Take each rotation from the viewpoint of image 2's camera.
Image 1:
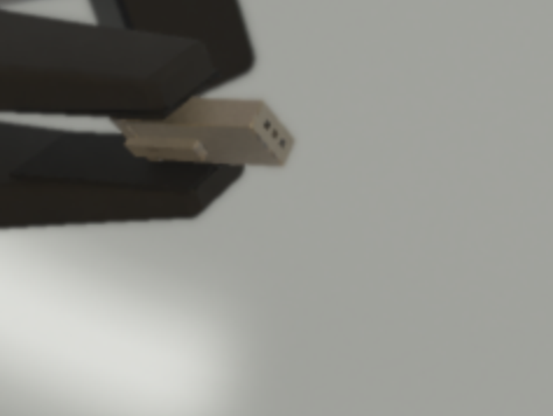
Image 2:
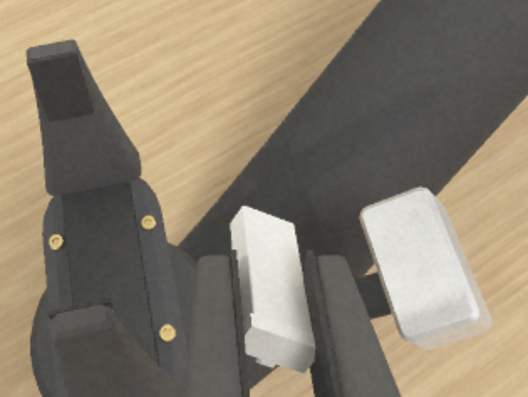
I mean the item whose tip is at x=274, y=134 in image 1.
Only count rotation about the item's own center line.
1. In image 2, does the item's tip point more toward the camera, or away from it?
away
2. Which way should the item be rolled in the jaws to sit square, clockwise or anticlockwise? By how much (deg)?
26 degrees anticlockwise
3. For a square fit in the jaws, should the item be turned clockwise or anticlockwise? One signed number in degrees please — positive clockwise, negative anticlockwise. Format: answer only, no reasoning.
-26
